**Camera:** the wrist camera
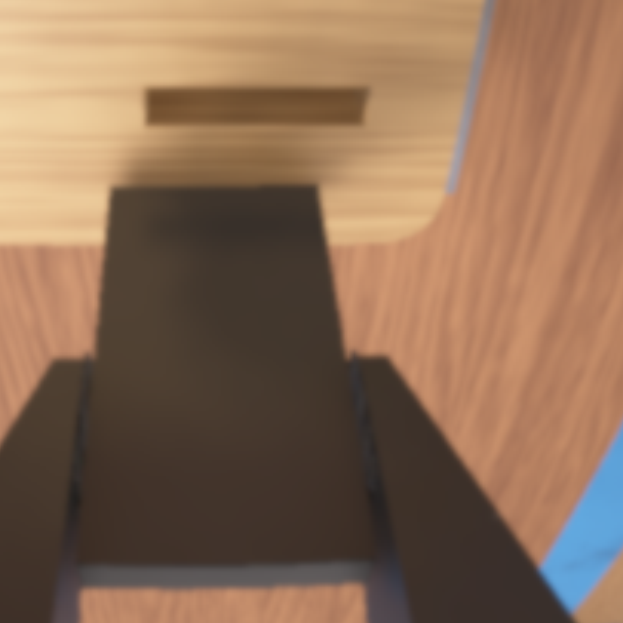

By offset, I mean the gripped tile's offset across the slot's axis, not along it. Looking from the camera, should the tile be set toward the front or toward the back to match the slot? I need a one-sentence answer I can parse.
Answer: It should be set toward the front.
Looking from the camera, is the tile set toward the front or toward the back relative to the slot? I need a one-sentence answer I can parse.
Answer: It is set toward the back.
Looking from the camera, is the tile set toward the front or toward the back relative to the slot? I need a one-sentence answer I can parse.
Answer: It is set toward the back.
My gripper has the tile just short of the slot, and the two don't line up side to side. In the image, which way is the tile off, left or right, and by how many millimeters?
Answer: Left, 8 mm
